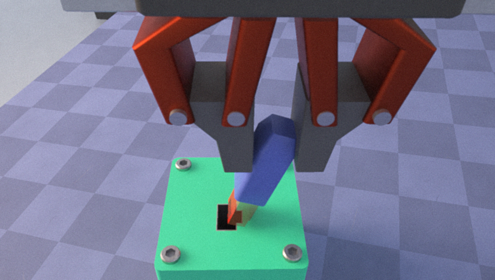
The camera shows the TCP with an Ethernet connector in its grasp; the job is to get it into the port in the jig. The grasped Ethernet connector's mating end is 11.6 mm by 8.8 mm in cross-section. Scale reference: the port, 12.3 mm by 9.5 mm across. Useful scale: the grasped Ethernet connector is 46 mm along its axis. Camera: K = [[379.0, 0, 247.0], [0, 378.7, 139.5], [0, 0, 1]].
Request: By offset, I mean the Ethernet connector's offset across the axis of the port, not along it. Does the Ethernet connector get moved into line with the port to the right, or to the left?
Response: left
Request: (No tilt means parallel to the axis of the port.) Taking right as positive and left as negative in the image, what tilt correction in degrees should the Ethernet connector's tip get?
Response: 19°
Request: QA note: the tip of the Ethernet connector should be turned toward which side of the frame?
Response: Right
